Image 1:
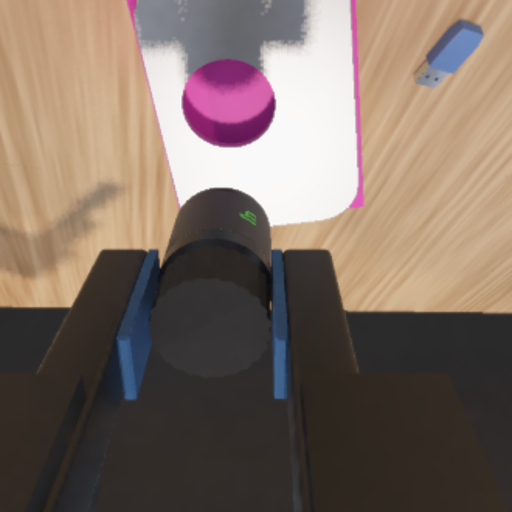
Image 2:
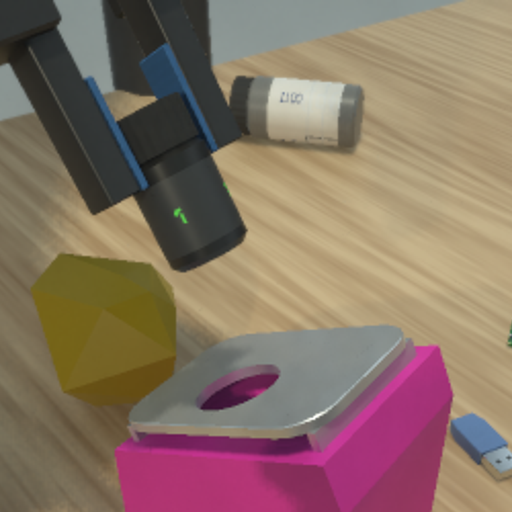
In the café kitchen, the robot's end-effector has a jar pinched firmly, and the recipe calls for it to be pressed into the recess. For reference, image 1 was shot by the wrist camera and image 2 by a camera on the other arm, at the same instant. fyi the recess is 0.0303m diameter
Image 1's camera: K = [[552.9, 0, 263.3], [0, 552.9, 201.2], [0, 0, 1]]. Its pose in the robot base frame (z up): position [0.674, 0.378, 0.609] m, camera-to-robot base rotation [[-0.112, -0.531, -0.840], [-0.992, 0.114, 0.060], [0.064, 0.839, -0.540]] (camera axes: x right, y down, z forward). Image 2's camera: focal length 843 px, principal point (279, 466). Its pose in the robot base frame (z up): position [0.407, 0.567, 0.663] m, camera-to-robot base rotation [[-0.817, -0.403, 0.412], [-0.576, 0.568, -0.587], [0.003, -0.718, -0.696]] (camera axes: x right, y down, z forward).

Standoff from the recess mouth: 45.5 mm
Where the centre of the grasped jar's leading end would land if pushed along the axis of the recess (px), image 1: (230, 149)
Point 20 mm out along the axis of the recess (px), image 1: (225, 132)
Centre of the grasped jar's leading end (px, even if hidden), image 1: (223, 227)
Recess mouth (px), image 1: (228, 105)
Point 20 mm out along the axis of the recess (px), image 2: (214, 332)
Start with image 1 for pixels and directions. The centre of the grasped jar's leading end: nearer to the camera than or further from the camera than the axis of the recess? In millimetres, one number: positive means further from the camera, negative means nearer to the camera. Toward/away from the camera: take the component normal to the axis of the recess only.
+15.3
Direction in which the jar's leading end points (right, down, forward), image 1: [-0.01, -0.42, 0.91]
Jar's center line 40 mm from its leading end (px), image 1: (211, 320)
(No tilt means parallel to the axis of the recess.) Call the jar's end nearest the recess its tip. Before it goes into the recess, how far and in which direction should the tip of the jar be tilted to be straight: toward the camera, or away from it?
7° toward the camera
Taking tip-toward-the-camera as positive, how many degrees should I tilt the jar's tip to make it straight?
7 degrees
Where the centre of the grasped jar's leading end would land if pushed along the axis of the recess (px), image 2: (267, 389)
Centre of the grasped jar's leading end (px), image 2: (212, 255)
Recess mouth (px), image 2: (237, 386)
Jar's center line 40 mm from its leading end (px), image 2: (145, 122)
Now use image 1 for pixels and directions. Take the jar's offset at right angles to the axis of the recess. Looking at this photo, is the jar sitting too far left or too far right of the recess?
It's sitting too far right.
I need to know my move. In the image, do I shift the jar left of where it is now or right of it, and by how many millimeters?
Left of it, 1.8 mm
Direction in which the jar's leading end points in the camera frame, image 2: [0.43, 0.83, 0.36]
